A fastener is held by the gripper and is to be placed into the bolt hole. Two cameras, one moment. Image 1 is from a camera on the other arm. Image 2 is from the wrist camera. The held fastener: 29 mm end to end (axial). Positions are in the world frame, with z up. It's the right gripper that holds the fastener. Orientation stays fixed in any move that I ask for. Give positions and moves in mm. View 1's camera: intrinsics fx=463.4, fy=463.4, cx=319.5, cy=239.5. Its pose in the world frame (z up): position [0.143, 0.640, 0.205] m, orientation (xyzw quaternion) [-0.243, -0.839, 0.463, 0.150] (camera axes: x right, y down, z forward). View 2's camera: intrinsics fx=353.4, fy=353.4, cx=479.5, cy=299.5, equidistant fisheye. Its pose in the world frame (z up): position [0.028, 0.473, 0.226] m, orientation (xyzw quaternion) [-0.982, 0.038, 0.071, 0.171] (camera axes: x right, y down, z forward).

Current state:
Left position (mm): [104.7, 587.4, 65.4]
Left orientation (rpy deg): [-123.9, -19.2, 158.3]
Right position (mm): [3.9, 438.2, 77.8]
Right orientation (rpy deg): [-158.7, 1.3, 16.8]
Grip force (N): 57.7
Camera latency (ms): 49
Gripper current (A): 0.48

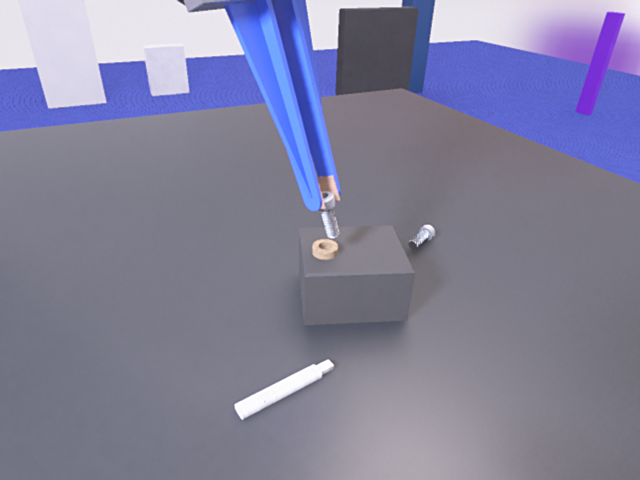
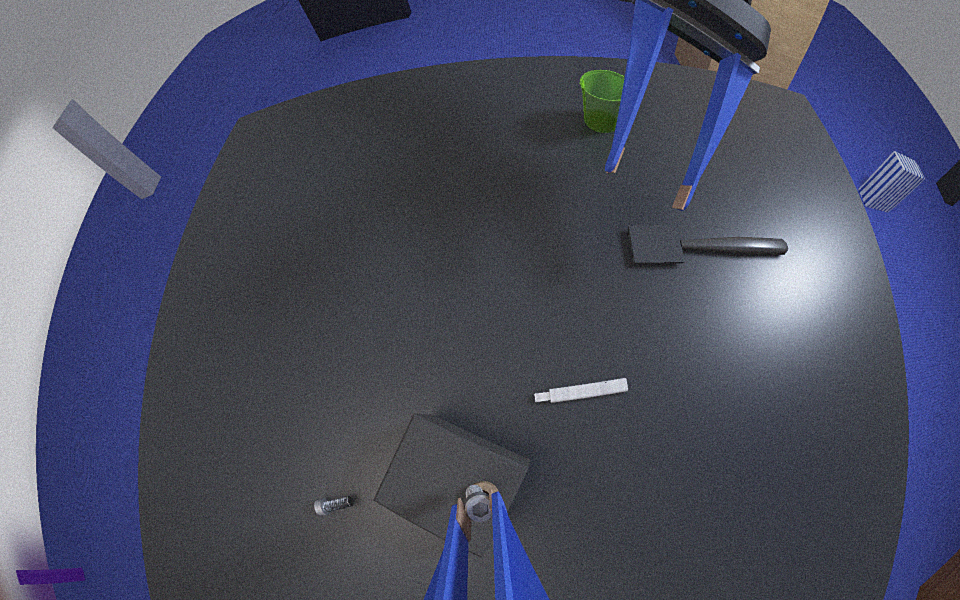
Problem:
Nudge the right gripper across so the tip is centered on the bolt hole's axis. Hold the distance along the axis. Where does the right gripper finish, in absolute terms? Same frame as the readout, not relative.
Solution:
[5.9, 432.8, 77.8]

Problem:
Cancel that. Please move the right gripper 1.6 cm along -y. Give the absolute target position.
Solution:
[3.9, 422.2, 77.8]
